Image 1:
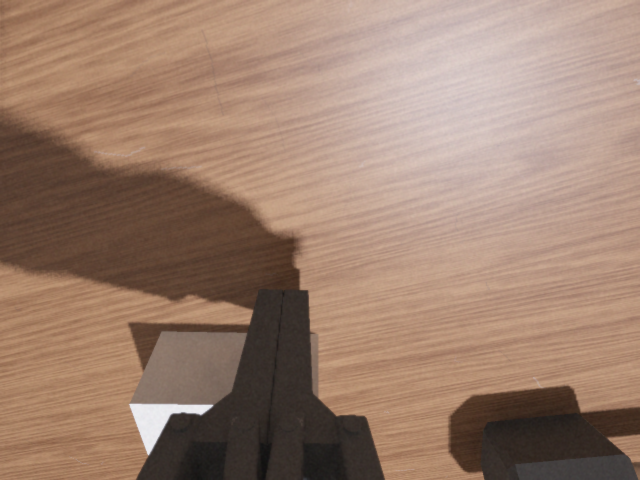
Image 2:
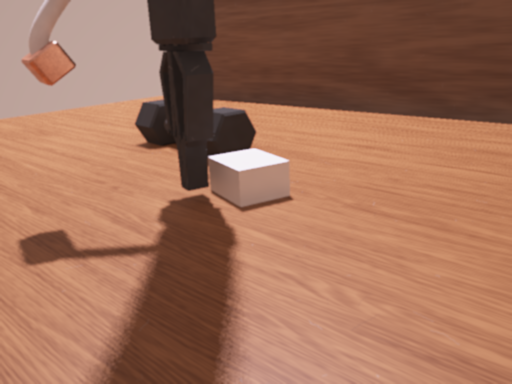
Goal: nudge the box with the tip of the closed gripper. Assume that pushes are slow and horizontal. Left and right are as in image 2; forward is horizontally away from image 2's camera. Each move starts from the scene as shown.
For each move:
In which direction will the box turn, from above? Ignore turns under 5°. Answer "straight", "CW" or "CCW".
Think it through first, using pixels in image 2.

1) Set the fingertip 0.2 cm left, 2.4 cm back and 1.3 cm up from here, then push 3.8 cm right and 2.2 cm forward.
Center of mass: (248, 175)
Path: (188, 181) to (231, 173)
Looking along the push, its line passes 0.1 cm right of the center of mass.
That leaves almost no lever to turn it.
Answer: straight

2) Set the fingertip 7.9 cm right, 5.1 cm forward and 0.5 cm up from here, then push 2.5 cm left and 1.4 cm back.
Center of mass: (248, 175)
Path: (276, 164) to (252, 169)
Looking along the push, its line passes 2.4 cm right of the center of mass.
Pushing on the right turns it counterclockwise.
Answer: CCW

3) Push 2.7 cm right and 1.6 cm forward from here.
Center of mass: (248, 175)
Path: (195, 186) to (224, 180)
Looking along the push, its line passes 1.9 cm left of the center of mass.
Pushing on the left turns it clockwise.
Answer: CW

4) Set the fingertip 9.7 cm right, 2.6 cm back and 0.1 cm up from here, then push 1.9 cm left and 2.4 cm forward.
Center of mass: (248, 175)
Path: (299, 189) to (277, 182)
Looking along the push, its line passes 1.7 cm right of the center of mass.
Pushing on the right turns it counterclockwise.
Answer: CCW

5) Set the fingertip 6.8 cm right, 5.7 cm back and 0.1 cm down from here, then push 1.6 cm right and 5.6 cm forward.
Center of mass: (248, 175)
Path: (268, 205) to (283, 184)
Looking along the push, its line passes 3.4 cm right of the center of mass.
Pushing on the right turns it counterclockwise.
Answer: CCW

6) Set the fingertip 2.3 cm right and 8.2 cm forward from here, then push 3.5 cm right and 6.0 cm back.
Center of mass: (248, 175)
Path: (224, 164) to (255, 178)
Looking along the push, its line passes 1.3 cm left of the center of mass.
Pushing on the left turns it clockwise.
Answer: CW
